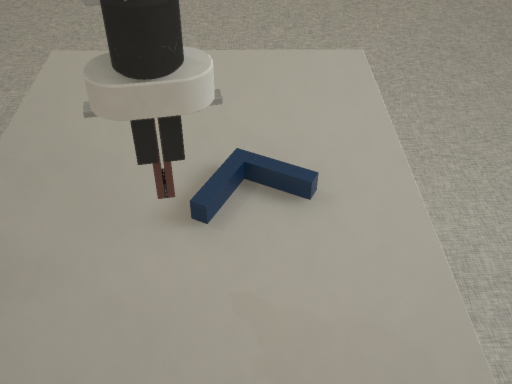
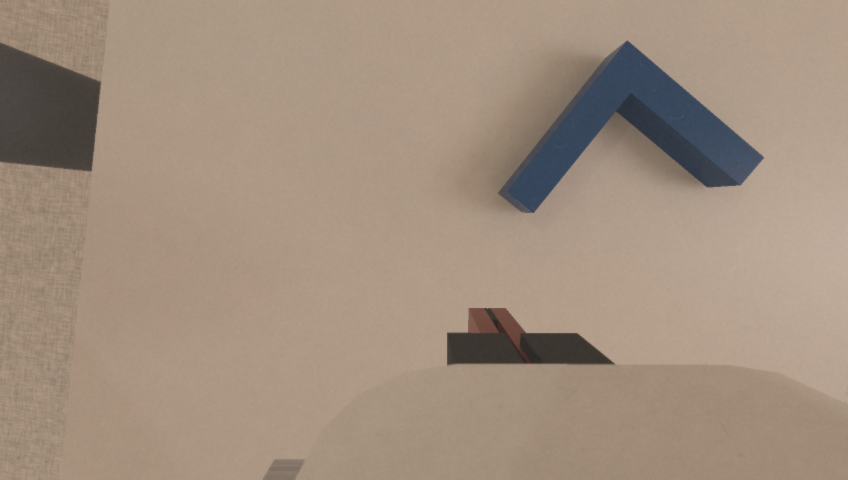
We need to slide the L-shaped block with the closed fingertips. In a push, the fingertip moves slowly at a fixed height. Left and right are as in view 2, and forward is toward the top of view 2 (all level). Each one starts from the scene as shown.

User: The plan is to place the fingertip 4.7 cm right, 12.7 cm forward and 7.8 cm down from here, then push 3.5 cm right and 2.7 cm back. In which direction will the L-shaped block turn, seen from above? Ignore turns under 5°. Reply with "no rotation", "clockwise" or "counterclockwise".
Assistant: no rotation

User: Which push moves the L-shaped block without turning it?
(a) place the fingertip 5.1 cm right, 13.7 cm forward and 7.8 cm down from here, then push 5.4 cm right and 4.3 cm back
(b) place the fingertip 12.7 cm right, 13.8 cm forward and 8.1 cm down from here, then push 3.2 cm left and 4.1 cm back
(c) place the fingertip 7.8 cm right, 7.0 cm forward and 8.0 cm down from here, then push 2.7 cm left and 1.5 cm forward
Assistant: (b)

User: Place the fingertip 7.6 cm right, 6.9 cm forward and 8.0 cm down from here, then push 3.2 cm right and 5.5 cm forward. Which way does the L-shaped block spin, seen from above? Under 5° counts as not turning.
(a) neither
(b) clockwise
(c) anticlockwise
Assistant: a
